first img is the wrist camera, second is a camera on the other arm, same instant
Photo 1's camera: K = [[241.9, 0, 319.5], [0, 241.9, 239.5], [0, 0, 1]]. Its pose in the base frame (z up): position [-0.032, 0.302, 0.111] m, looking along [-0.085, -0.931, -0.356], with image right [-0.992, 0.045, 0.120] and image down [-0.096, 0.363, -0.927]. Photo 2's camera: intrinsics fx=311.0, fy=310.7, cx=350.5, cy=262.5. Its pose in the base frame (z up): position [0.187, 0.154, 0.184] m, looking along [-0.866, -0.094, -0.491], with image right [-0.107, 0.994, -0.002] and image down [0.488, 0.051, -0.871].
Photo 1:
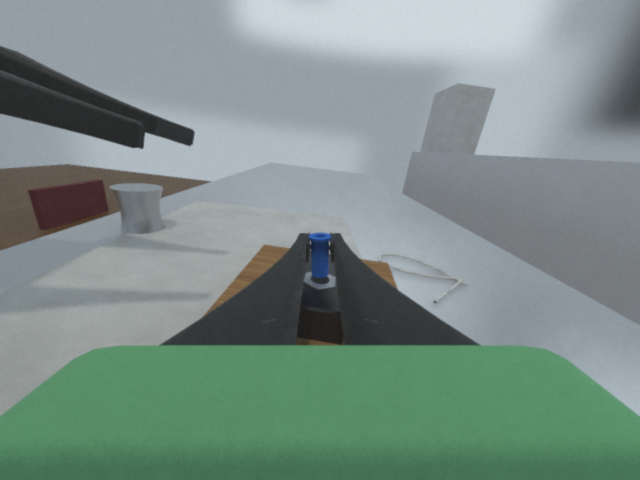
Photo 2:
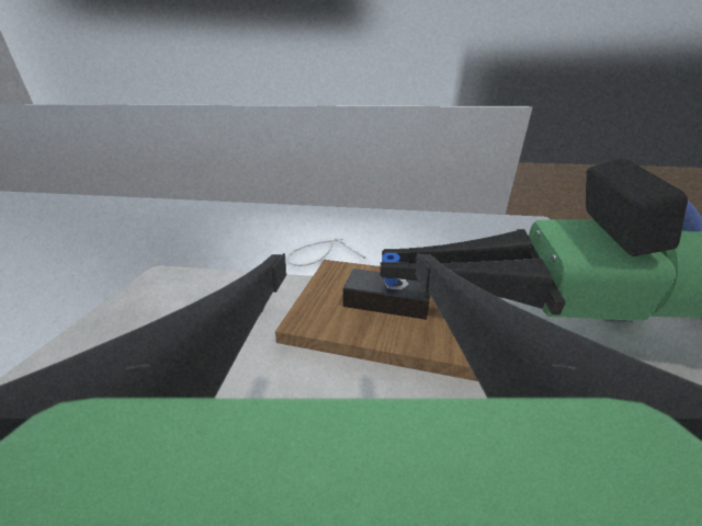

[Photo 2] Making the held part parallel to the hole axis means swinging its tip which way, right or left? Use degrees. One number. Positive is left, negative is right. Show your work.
Tip at (390, 281)
20 mm back along its center line: (390, 263)
If it were straight, that would be at (392, 261)
The difference has a component of 1.6 px left
At about 1.18 px/mm, that's 1.6 / 1.18 = 1.4 mm
Its top leans asin(1.4 / 20) = 4° that way, so its tip points right
Final answer: 4
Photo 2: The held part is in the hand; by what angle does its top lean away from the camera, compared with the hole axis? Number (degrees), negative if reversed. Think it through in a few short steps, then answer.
If it were straight, the held part would be seen about 58° from end-on
It's seen about 51° from end-on
Its top leans 58 - 51 = 7° toward the camera, so its tip points away from the camera
Final answer: -7
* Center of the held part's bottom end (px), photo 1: (319, 274)
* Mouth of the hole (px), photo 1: (320, 278)
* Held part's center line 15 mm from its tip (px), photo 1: (319, 252)
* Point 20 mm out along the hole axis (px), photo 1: (324, 250)
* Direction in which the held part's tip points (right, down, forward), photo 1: [0.00, 0.96, 0.29]
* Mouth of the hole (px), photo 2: (396, 282)
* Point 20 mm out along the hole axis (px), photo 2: (397, 262)
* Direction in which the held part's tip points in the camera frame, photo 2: [0.09, 0.81, 0.58]
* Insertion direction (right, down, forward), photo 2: [0.00, 0.87, 0.49]
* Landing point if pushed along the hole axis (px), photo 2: (390, 282)
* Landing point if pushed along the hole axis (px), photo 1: (319, 275)
